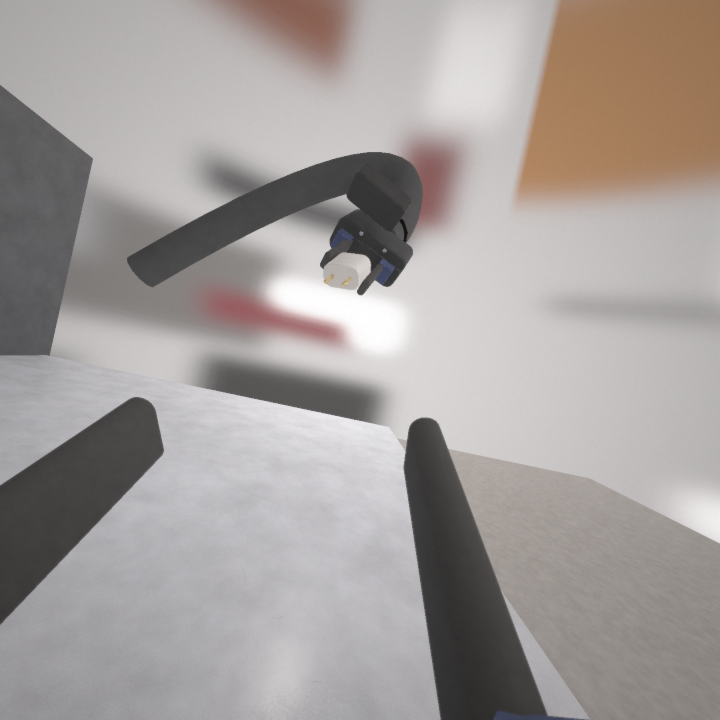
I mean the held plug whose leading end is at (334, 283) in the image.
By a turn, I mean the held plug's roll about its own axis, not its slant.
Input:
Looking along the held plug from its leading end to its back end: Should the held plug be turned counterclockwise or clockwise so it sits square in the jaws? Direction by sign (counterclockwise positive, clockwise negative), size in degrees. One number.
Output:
-29

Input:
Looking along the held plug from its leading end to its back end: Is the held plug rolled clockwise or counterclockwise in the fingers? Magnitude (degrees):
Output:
29 degrees counterclockwise

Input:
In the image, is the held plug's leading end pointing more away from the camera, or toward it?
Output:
Toward

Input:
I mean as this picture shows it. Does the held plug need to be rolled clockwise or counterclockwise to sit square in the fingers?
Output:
Clockwise
